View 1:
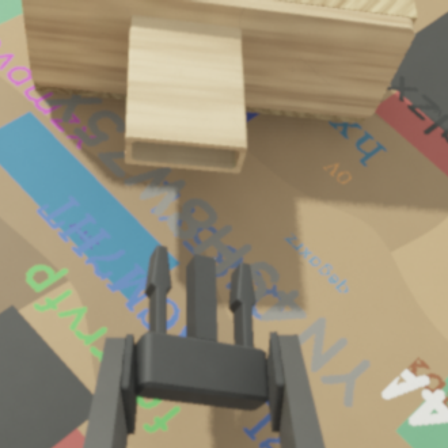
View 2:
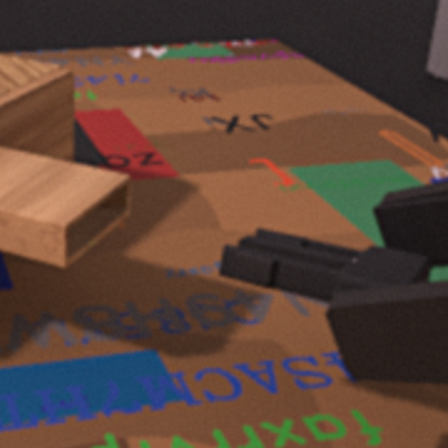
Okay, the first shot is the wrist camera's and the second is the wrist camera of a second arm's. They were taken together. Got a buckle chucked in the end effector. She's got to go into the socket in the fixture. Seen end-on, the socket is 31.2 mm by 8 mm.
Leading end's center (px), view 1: [200, 261]
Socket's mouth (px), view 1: [185, 155]
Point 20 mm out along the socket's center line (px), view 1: [185, 213]
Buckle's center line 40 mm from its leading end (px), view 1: [203, 399]
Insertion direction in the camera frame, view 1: [-0.02, -0.93, 0.37]
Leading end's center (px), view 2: [239, 250]
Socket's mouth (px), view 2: [99, 219]
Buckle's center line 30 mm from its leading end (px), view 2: [371, 281]
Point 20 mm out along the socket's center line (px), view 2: [175, 238]
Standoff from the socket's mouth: 34.4 mm
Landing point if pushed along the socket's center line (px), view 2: [107, 218]
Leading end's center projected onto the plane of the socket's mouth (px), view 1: [198, 159]
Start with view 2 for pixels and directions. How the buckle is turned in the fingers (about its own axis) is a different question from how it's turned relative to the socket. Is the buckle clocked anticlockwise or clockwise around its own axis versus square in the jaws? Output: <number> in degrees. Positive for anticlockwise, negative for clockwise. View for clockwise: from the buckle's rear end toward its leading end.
-22
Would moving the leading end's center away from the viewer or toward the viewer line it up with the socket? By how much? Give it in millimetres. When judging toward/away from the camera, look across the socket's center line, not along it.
Toward, 4.3 mm
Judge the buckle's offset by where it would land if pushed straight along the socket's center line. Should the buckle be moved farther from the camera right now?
No
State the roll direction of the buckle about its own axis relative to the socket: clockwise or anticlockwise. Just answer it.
Clockwise
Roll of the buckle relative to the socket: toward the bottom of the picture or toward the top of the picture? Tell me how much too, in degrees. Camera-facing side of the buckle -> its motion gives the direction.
Up, 14°
